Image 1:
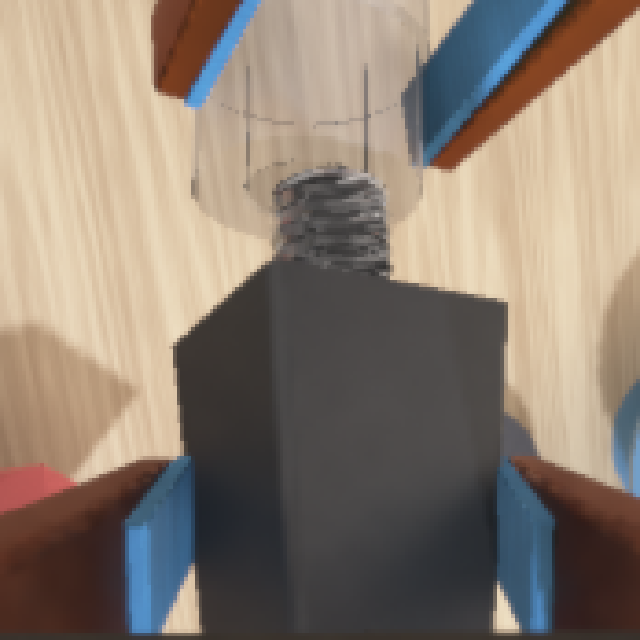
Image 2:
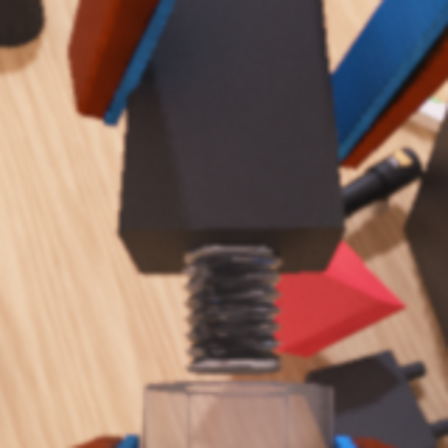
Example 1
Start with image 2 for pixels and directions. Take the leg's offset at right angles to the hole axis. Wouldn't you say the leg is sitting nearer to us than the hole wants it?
Yes

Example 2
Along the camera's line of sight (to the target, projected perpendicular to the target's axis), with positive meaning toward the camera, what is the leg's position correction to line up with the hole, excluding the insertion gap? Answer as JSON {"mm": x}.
{"mm": -5.3}
